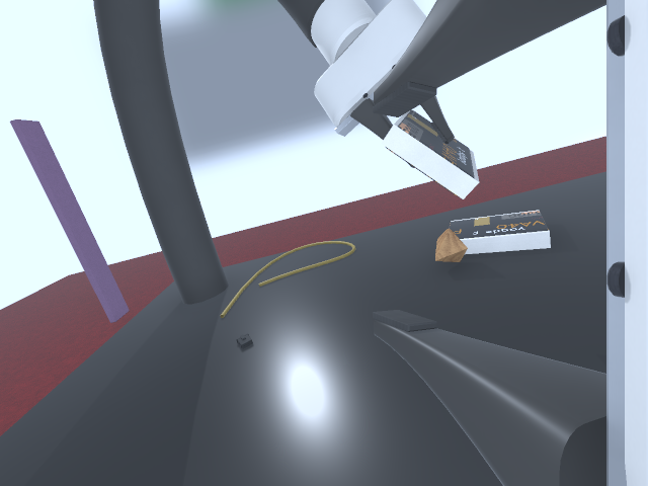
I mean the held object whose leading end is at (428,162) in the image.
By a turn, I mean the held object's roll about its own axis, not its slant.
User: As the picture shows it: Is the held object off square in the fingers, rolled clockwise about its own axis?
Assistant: No
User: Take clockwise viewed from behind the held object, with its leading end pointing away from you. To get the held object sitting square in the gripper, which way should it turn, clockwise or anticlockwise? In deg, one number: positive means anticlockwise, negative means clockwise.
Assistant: 17
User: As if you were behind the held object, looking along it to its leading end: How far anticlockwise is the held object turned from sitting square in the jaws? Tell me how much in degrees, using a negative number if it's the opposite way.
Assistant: -17
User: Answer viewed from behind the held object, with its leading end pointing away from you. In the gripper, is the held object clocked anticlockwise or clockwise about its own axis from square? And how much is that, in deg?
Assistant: Clockwise, 17°
